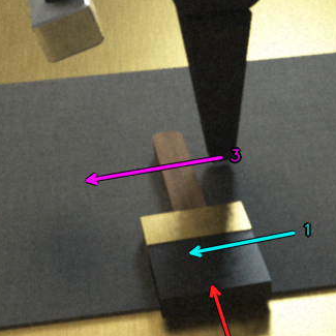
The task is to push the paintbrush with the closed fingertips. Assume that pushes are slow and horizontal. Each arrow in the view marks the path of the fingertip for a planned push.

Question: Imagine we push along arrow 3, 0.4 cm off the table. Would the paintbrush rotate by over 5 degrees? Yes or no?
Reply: Yes

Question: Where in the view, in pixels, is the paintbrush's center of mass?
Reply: [194, 227]

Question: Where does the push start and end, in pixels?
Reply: From [221, 157] to [87, 180]
